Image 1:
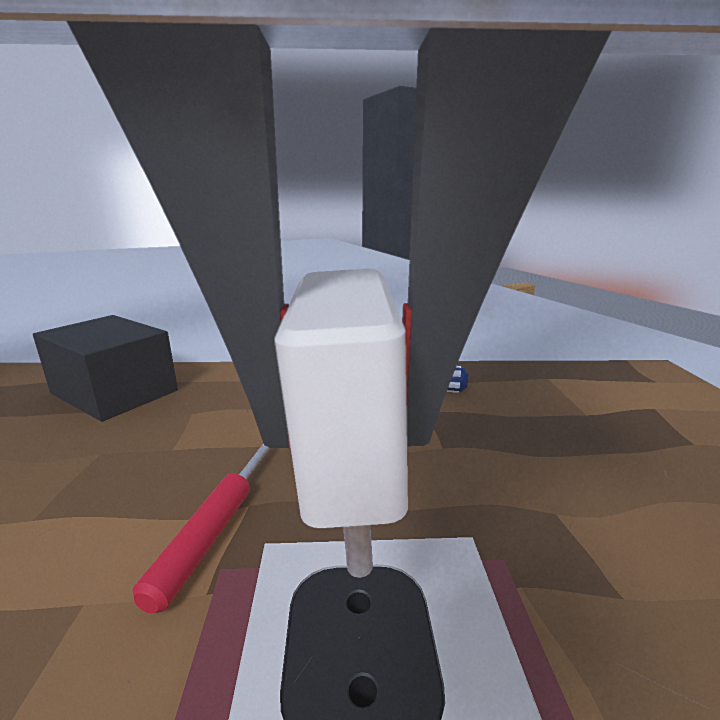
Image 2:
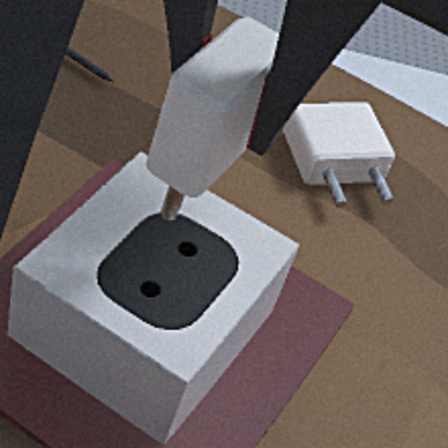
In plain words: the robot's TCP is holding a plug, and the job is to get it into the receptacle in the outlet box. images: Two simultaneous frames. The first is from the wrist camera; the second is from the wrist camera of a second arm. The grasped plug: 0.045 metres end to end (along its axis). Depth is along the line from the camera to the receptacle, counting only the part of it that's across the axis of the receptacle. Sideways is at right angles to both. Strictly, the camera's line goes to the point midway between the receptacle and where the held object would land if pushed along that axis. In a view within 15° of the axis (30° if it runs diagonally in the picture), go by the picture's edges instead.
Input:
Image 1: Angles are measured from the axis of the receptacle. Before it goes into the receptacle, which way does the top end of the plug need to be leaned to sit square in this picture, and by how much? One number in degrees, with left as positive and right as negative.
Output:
-4°
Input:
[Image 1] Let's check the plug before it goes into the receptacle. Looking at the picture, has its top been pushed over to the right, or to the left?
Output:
Left
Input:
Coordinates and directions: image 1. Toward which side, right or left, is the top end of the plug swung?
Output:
left
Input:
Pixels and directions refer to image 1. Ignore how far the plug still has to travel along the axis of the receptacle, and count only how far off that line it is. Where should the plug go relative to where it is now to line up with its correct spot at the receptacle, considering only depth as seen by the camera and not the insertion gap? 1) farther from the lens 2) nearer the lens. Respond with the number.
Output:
2
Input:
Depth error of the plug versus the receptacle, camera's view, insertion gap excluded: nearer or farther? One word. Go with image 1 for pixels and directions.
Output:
farther
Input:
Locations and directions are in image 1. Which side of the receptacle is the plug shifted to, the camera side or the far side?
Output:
The far side, 1.2 mm.
